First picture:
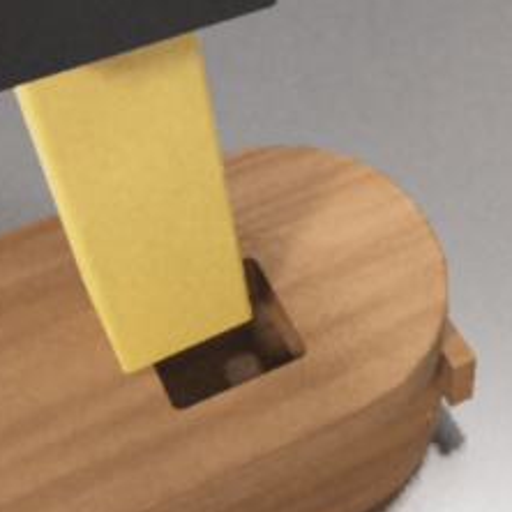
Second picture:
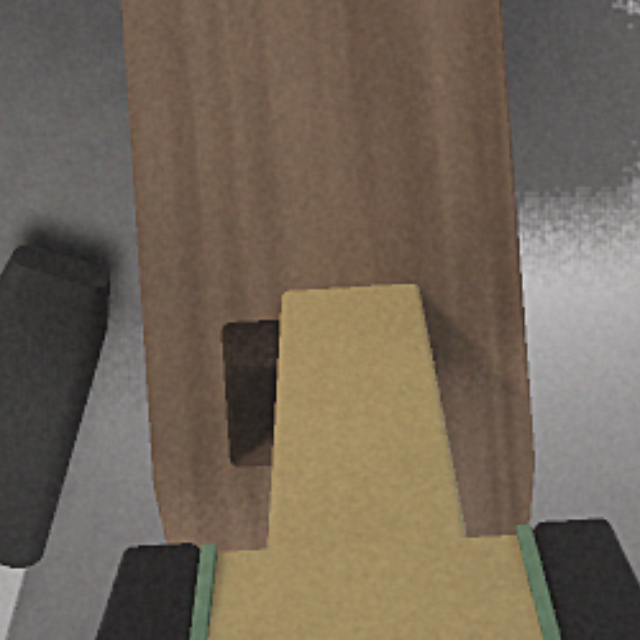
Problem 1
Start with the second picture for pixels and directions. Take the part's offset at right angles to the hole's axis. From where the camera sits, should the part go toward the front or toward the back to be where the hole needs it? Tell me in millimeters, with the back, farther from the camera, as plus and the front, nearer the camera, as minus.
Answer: +3.5 mm
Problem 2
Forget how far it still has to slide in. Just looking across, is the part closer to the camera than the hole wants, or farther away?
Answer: closer
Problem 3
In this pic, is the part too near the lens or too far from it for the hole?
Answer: Too near
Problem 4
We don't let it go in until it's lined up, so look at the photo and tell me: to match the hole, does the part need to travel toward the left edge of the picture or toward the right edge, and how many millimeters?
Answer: Toward the left edge, 6.2 mm
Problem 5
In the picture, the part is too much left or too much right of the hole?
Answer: Too much right
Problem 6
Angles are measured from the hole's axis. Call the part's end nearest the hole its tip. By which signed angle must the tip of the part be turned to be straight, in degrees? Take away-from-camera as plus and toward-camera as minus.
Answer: -2°
